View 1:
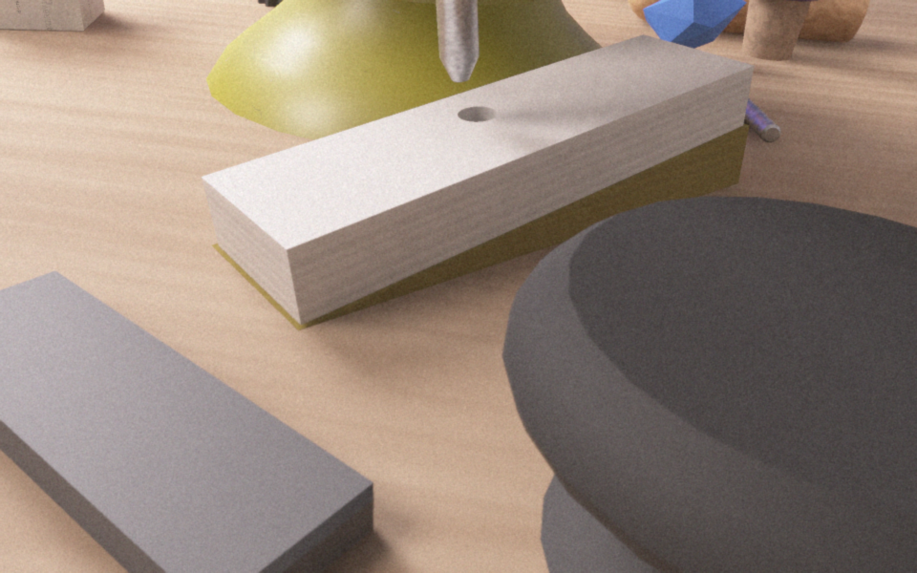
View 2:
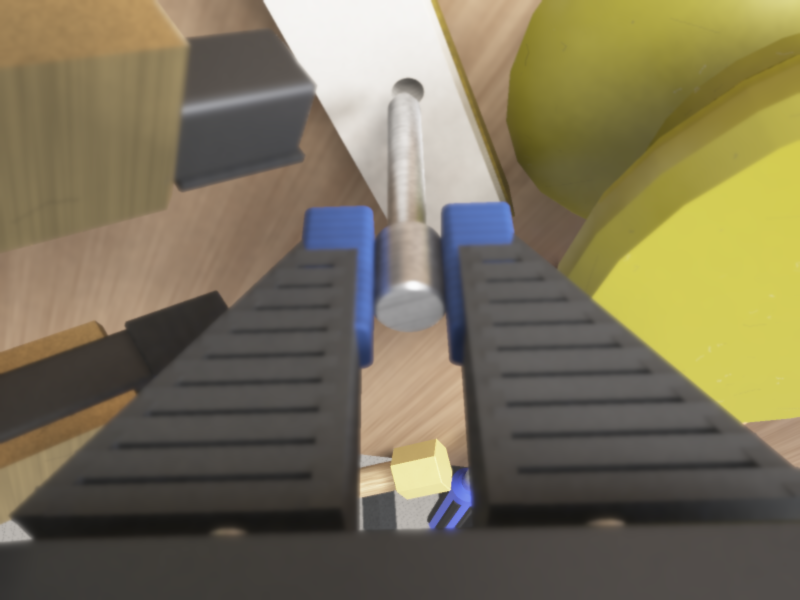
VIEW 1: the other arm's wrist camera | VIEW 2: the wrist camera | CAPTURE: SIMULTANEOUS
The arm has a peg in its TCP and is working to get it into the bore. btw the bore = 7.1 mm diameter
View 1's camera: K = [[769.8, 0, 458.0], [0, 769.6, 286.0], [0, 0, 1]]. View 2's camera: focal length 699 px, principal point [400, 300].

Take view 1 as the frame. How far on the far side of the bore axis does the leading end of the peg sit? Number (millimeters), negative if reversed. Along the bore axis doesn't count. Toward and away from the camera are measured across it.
-2.0
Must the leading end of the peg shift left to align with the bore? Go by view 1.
no
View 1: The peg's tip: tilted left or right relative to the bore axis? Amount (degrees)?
1° right
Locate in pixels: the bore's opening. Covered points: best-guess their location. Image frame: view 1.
[477, 114]
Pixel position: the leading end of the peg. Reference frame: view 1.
[460, 78]
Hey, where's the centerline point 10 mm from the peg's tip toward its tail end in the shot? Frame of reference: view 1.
[457, 18]
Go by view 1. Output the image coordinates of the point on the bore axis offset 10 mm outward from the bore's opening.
[476, 57]
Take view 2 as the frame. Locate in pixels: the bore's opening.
[407, 92]
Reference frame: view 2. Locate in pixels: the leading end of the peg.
[403, 98]
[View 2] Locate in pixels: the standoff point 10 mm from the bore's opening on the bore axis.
[409, 120]
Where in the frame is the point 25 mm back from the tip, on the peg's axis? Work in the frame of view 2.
[405, 176]
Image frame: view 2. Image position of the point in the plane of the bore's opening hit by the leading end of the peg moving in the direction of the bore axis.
[402, 79]
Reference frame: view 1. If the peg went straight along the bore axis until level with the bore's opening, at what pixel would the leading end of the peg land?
[461, 118]
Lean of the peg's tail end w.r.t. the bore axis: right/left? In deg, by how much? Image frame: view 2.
1° left
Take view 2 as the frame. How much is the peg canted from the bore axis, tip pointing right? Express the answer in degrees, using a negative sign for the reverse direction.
1
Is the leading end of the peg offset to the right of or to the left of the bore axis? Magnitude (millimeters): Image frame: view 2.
0.9 mm left
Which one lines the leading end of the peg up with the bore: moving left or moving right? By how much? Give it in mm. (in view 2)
0.9 mm right
